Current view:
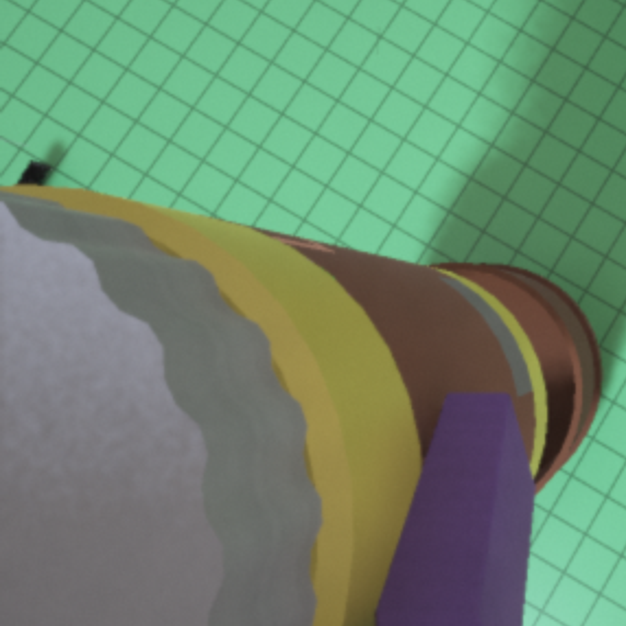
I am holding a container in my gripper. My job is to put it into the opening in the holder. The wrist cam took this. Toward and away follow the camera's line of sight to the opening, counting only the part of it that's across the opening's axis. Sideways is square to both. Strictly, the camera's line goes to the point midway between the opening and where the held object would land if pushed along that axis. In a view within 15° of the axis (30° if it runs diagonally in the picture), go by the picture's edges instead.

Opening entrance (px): (450, 393)
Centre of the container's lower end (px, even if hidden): (396, 416)
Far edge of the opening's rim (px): (329, 444)
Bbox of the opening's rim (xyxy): [322, 269, 574, 523]
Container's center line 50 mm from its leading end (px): (241, 467)
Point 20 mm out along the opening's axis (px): (423, 404)
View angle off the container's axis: 24.0 deg
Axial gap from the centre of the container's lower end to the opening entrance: 37 mm
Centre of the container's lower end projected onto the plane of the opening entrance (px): (449, 394)
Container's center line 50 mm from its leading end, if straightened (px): (254, 476)

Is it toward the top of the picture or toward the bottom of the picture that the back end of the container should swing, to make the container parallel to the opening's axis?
Down

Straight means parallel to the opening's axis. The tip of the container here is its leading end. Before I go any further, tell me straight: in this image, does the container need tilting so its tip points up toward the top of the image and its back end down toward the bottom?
Yes

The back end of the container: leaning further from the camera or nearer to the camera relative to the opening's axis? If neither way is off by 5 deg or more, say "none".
none

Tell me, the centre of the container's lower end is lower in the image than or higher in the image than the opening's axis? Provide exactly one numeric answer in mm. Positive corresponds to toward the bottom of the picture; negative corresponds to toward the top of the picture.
0
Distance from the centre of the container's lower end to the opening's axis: 0 mm
